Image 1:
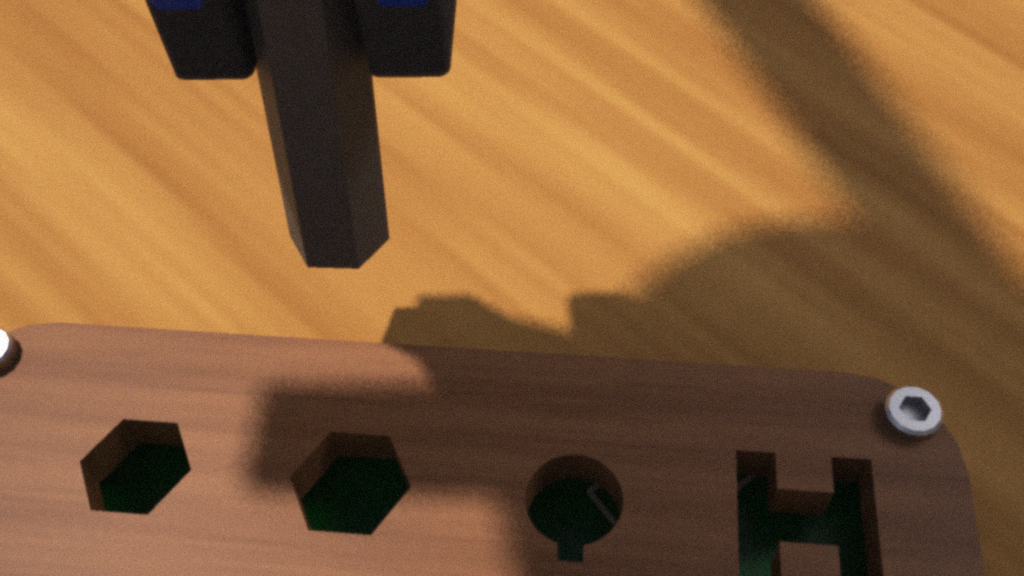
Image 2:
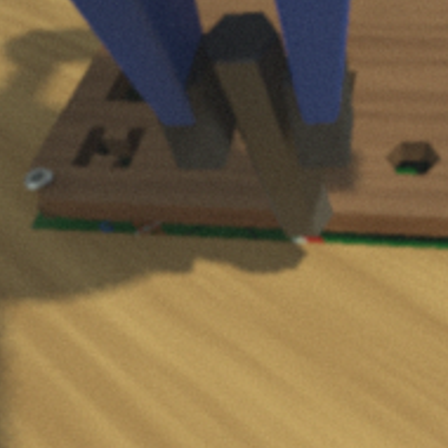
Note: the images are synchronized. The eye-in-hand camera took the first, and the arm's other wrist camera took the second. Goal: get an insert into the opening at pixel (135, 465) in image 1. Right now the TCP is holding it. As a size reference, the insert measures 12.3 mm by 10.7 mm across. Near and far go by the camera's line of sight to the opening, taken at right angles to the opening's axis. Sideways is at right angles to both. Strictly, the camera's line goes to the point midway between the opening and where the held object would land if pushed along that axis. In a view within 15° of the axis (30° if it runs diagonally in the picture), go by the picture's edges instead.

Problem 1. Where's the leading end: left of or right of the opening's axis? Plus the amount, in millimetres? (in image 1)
Right, 33 mm
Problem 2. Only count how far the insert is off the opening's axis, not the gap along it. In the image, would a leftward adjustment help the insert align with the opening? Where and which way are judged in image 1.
Yes
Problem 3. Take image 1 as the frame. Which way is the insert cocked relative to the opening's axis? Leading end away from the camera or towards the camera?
Towards
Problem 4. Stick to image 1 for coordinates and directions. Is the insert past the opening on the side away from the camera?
Yes
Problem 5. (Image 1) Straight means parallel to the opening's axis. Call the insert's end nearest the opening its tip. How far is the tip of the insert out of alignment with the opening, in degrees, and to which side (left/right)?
6 degrees, left
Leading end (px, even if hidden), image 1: (340,240)
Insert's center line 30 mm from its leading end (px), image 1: (307,28)
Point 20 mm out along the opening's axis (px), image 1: (68,377)
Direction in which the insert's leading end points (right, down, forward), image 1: [-0.01, 0.69, 0.72]
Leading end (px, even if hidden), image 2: (304,216)
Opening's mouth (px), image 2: (413,157)
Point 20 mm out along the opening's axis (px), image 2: (411,87)
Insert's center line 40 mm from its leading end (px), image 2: (251,69)
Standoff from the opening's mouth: 8 mm
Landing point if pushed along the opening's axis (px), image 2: (310,243)
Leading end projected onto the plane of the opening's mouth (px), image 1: (351,280)
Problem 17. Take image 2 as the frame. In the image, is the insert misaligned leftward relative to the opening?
Yes
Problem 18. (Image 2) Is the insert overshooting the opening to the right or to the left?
left
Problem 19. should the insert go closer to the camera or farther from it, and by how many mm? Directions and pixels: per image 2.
farther from the camera, 24 mm
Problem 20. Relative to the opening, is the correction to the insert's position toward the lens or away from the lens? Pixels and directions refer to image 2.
Away from the lens
